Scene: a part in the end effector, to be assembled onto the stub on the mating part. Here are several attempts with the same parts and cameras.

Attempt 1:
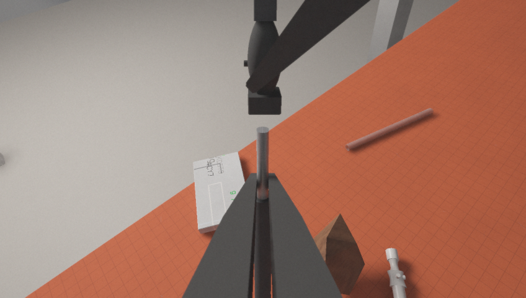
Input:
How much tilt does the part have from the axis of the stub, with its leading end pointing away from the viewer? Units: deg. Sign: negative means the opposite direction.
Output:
3
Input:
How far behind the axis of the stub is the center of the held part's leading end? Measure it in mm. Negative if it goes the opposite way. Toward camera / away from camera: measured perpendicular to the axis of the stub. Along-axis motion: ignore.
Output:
-2.3
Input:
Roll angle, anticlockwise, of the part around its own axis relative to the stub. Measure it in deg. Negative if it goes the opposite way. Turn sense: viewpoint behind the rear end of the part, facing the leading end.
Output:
2
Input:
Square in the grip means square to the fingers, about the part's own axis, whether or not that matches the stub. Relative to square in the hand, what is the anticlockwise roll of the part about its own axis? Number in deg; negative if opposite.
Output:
17
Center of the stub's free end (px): (262, 129)
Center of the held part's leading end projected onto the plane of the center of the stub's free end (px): (264, 131)

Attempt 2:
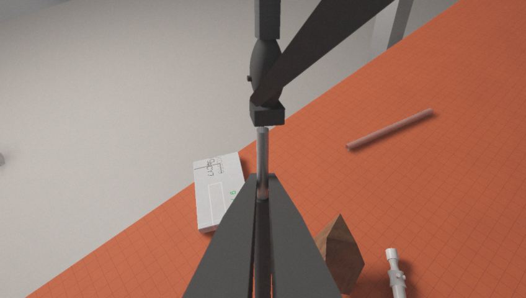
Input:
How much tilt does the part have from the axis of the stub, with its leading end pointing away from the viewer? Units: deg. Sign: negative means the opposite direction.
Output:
2
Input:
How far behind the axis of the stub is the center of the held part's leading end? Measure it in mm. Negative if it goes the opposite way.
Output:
2.0
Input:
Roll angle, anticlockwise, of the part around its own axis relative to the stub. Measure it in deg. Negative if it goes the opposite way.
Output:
10
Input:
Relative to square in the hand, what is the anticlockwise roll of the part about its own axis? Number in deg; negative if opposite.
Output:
25
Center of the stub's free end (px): (262, 129)
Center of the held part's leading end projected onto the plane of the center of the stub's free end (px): (266, 128)

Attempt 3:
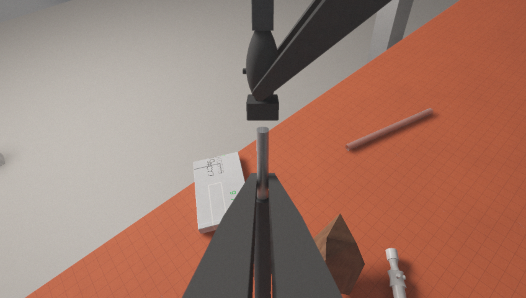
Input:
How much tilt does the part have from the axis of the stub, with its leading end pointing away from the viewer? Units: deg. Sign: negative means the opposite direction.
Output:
0
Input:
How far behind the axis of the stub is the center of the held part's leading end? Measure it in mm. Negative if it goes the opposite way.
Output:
0.0
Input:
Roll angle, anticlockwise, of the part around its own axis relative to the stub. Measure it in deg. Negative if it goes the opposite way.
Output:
0
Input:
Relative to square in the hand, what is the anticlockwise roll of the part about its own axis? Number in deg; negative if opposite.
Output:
0
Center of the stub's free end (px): (262, 129)
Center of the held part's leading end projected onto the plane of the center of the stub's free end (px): (262, 129)

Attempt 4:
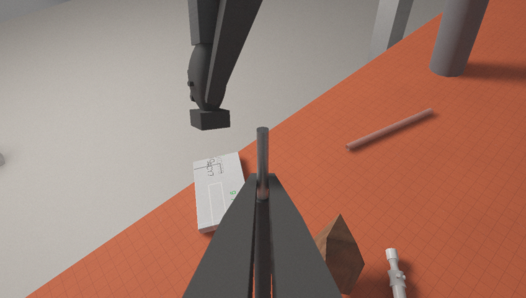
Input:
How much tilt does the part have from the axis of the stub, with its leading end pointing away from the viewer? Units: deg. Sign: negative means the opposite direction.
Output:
-10
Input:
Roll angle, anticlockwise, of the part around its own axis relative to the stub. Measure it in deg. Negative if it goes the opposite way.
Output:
32
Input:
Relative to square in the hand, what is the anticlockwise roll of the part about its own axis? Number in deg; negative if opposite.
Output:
3
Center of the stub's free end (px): (262, 129)
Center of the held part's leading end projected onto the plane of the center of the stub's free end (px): (210, 130)

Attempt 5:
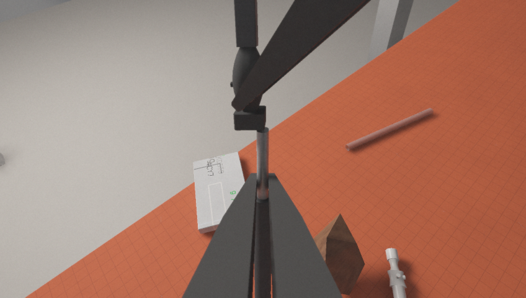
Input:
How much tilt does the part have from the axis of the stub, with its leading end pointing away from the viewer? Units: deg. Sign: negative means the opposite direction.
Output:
-3
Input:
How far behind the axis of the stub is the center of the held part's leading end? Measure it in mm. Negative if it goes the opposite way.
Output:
4.8
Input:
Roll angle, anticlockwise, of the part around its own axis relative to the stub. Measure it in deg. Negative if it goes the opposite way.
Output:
-4
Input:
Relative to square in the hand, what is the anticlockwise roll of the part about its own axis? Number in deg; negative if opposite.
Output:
14
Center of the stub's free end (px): (262, 129)
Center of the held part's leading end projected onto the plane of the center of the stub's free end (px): (251, 126)

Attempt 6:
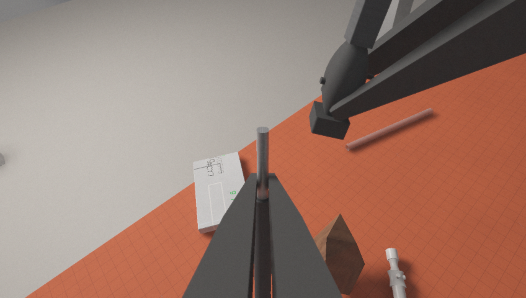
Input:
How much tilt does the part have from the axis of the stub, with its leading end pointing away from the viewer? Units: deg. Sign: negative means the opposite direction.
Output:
7
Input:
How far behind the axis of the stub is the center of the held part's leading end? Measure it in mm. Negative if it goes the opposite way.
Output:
-6.9
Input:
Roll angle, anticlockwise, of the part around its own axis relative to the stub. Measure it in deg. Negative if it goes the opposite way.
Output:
-4
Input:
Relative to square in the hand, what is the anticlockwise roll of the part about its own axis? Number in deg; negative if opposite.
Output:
-4
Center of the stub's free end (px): (262, 129)
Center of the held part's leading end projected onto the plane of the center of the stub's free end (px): (324, 137)

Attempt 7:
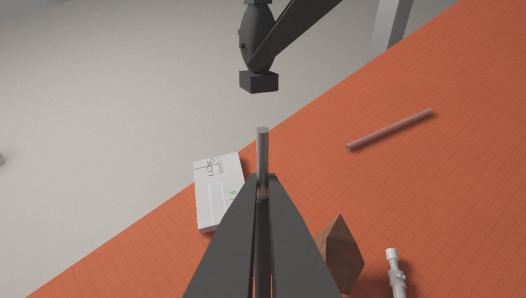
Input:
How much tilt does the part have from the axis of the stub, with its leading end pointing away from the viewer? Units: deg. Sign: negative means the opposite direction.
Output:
0
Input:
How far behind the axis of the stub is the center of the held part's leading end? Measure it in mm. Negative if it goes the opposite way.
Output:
10.7
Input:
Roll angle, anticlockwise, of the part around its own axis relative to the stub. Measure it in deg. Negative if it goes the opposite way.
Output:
24
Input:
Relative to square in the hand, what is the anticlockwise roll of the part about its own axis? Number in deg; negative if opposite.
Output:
24
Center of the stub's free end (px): (262, 129)
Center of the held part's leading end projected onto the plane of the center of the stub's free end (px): (258, 122)

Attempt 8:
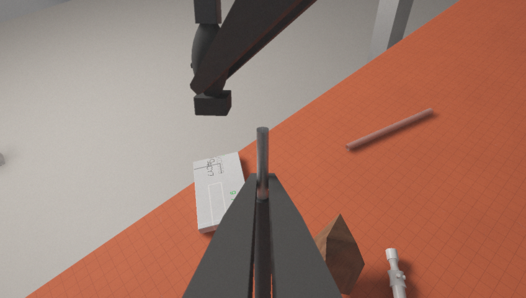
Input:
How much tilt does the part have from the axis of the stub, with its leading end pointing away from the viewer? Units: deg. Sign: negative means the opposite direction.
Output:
0
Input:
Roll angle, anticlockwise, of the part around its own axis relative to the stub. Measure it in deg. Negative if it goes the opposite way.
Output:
-2
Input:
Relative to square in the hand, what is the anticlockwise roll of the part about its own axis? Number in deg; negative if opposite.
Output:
14
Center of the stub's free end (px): (262, 129)
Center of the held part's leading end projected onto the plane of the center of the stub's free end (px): (215, 130)
